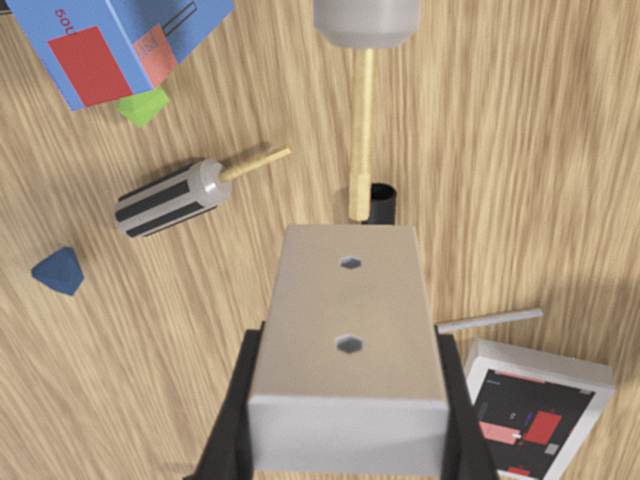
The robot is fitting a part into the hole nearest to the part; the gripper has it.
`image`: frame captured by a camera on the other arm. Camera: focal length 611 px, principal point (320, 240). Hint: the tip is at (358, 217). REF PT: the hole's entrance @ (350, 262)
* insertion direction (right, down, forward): [0.01, 0.87, 0.48]
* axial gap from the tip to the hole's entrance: 0.011 m
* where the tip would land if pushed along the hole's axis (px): (357, 262)
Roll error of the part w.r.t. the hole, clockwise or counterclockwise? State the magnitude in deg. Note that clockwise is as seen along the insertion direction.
clockwise, 11°
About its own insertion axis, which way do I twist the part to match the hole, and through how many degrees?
Counterclockwise, through 11 degrees.
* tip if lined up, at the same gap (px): (351, 217)
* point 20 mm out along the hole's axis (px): (352, 175)
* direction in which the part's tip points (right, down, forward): [-0.01, 0.90, 0.43]
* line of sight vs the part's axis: 67°
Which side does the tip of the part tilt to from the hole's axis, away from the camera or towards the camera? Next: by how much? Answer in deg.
towards, 3°
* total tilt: 3°
